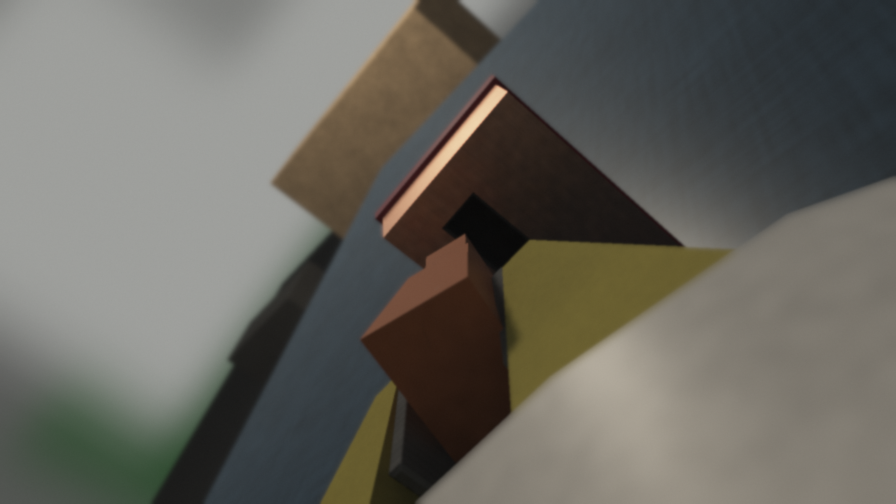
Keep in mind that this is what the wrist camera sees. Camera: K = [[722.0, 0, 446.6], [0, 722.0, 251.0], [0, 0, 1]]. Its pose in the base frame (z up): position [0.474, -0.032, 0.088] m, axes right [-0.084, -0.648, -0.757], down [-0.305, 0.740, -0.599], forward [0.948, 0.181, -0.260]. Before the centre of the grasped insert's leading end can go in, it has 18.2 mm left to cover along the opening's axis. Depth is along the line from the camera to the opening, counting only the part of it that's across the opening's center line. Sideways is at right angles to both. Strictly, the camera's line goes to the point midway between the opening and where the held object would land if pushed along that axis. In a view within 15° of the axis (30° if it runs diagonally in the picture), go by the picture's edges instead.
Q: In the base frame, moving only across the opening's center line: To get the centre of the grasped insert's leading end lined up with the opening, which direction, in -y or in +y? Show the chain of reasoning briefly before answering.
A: Move right ≈ 6.0 mm, along [0.00, -0.89, -0.45]
Move away from the camera ≈ 1.1 mm, along [0.00, 0.45, -0.89]
y: 6.0 × -0.89 + 1.1 × 0.45 = -4.8 mm
So: -y
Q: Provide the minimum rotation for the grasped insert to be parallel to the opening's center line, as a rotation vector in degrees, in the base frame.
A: [0, -1, 6]
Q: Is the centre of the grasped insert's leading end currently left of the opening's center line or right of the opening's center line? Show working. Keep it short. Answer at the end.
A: Tip at [475, 287], opening at [496, 242]
Gap along the axis ≈ 18.2 mm
Pushed straight in, it lands at [462, 250]
Its miss has a component of 34.3 px left
Scale that way ≈ 5.69 px/mm
Offset = 34.3 / 5.69 = 6.0 mm
So: left
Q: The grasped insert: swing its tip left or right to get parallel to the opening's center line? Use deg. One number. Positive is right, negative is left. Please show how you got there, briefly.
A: Tip at [475, 287]
30 mm back along its center line: [485, 397]
If it were straight, that would be at [507, 381]
The difference has a component of 27.5 px left
At about 8.85 px/mm, that's 27.5 / 8.85 = 3.1 mm
Its rear end leans asin(3.1 / 30) = 6° that way, so its tip points right
So: -6
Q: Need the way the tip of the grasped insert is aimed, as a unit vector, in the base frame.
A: [0.99, -0.11, -0.02]
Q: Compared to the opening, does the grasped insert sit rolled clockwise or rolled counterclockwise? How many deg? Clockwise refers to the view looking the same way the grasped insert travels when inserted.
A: clockwise, 17°
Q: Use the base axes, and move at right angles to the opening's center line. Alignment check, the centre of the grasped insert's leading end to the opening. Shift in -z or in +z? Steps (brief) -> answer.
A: Move right ≈ 6.0 mm, along [0.00, -0.89, -0.45]
Move away from the camera ≈ 1.1 mm, along [0.00, 0.45, -0.89]
z: 6.0 × -0.45 + 1.1 × -0.89 = -3.7 mm
So: -z
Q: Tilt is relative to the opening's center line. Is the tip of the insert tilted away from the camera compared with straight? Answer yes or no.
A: no
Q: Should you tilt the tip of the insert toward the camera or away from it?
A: away
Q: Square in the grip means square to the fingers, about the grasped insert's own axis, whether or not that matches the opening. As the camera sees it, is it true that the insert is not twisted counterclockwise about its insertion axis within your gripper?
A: Yes
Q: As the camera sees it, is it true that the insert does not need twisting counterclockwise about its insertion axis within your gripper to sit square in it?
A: No
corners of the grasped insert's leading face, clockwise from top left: [429, 256], [465, 234], [520, 316], [485, 336]
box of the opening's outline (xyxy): [445, 196, 546, 286]
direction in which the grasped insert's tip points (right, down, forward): [0.00, -0.37, 0.93]
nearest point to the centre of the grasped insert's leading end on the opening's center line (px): [514, 277]
